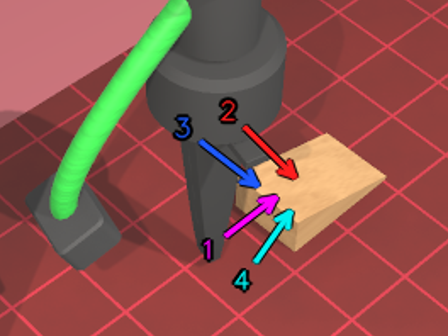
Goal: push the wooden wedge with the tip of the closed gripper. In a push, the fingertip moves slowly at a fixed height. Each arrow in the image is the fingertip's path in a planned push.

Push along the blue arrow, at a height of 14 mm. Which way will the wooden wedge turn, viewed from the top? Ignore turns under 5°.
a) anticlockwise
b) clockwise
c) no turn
a
